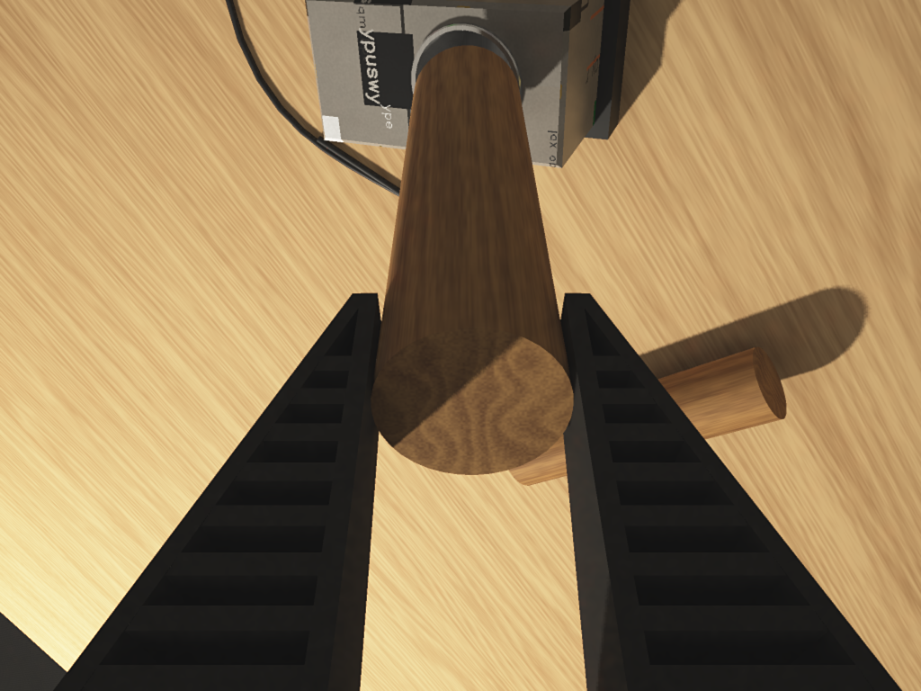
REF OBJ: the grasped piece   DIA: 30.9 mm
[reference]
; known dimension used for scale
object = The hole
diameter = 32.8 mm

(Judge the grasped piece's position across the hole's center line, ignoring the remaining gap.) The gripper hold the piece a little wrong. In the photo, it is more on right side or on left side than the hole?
Right side

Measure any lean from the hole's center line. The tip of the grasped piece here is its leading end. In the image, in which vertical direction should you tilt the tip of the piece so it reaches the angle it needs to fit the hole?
Down

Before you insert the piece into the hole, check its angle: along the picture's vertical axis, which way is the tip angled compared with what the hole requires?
Up

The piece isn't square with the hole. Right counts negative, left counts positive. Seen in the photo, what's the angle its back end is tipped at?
-21.7°

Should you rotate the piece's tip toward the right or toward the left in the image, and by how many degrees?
Toward the right, 21.7°
